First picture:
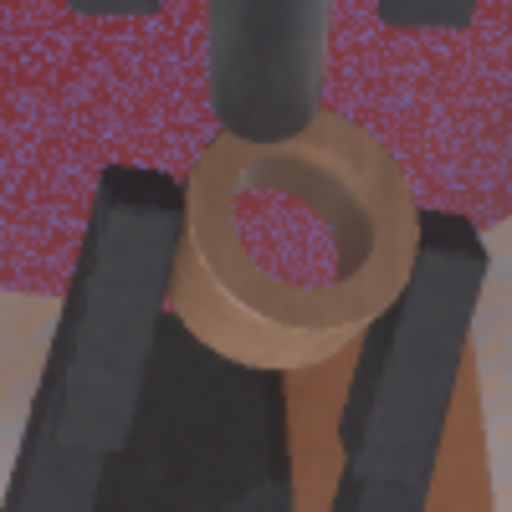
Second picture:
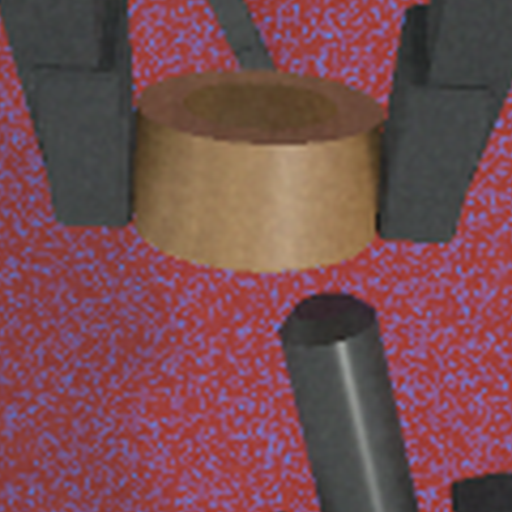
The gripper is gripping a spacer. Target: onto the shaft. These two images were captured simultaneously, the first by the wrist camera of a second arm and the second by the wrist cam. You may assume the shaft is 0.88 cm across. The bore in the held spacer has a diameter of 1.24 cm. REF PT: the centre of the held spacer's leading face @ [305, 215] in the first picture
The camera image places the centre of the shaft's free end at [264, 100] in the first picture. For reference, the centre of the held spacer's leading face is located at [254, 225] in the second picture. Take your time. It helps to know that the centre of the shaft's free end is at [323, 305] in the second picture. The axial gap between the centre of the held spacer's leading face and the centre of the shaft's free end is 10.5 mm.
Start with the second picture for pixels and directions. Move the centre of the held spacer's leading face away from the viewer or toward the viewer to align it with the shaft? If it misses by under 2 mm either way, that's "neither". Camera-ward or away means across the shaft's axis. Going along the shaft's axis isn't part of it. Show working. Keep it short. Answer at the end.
The second picture: leading end at [254, 225], shaft at [323, 305]
The first picture: leading end at [305, 215], shaft at [264, 100]
Let g be the gap along the axis, d the offset away from the second picture's camera, and s the offset to the right in the second picture
s ≈ -4.1 mm
In the second picture it looks 7.6 mm out along the axis: 0.91 g + 0.41 d + 0.01 s = 7.6
In the first picture it looks 9.1 mm out along the axis: 0.42 g - 0.9 d - 0.07 s = 9.1
Solving: g = 10.6 mm, d = -4.9 mm
Final answer: Away
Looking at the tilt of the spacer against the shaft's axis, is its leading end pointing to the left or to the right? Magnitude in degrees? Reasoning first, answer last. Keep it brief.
Leading end at [254, 225]
10 mm back along its center line: [260, 109]
If it were straight, that would be at [227, 112]
The difference has a component of 32.7 px to the right
At about 12.53 px/mm, that's 32.7 / 12.53 = 2.6 mm
Its rear end leans asin(2.6 / 10) = 15° that way, so its leading end points to the left
Final answer: 15° left
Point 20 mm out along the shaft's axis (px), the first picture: [259, 197]
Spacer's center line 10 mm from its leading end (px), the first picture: [270, 254]
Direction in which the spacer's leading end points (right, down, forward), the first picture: [0.28, -0.43, -0.86]
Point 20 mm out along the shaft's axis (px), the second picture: [274, 89]
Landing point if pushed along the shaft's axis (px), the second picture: [281, 340]
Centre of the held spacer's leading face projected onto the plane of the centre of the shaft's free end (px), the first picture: [310, 163]
